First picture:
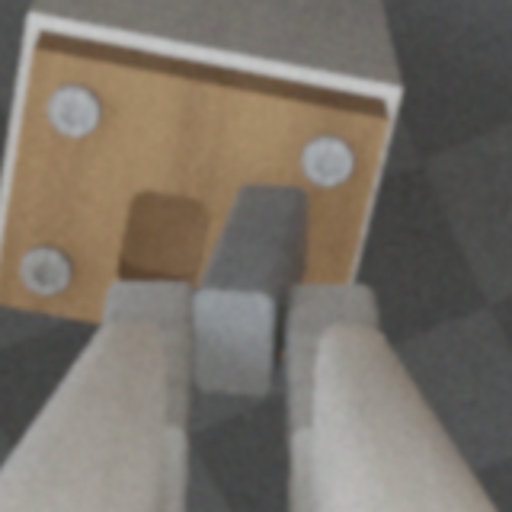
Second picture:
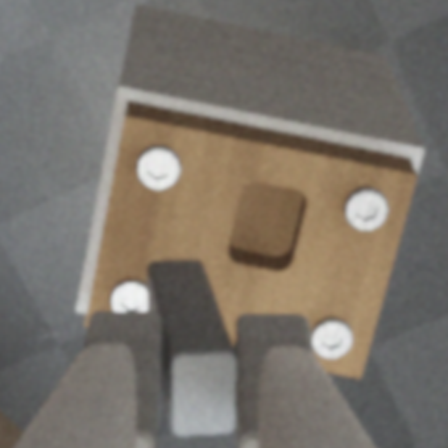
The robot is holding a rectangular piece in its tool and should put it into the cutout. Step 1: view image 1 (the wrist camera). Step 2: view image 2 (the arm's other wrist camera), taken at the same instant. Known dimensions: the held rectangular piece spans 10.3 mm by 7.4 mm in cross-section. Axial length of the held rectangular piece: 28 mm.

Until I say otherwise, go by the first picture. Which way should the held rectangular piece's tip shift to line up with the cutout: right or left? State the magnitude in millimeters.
left, 12 mm
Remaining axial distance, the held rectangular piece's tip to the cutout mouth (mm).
10 mm
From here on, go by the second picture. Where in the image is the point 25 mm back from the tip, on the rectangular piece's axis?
[201, 384]
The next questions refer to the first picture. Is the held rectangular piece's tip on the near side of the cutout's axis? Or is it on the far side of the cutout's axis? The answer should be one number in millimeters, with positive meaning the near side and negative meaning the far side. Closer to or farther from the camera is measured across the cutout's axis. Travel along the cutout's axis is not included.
6
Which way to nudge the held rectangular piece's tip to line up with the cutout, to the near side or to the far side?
far side
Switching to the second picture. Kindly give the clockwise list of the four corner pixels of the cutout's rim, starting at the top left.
[243, 178], [310, 192], [289, 274], [224, 261]
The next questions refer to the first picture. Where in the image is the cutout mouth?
[163, 243]
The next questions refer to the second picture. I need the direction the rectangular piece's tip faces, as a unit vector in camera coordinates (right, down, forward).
[-0.14, -0.42, 0.90]
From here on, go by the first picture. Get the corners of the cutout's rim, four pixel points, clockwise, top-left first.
[132, 186], [213, 202], [192, 299], [114, 284]
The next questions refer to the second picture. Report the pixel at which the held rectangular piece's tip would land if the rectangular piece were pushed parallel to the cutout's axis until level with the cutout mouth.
[176, 267]
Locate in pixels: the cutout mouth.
[267, 227]
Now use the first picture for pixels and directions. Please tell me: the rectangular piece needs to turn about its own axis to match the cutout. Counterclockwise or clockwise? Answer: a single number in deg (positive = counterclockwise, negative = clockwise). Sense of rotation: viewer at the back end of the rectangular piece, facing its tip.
-11
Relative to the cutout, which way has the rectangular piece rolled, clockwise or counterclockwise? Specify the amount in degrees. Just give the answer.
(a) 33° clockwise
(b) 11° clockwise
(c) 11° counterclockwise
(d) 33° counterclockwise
c
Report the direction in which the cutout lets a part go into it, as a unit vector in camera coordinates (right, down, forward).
[0.00, -0.42, 0.91]
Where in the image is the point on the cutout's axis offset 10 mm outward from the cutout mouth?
[158, 280]
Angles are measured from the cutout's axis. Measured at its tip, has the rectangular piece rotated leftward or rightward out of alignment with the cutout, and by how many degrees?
Rightward, 8°
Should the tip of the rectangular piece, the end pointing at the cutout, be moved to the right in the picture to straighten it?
No
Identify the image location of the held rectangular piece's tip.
[272, 230]
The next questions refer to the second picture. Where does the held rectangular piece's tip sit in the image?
[175, 296]
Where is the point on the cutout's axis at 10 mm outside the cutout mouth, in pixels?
[269, 255]
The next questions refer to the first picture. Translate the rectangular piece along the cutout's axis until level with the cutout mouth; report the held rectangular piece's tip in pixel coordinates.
[271, 195]
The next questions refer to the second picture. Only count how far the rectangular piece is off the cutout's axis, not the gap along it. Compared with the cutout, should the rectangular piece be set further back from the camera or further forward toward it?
Further forward
